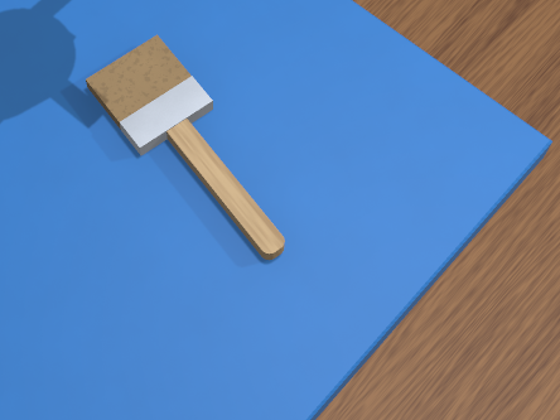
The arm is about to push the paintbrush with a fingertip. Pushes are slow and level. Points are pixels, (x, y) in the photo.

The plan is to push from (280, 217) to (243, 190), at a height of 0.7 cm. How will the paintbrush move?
It slides along with almost no turn.
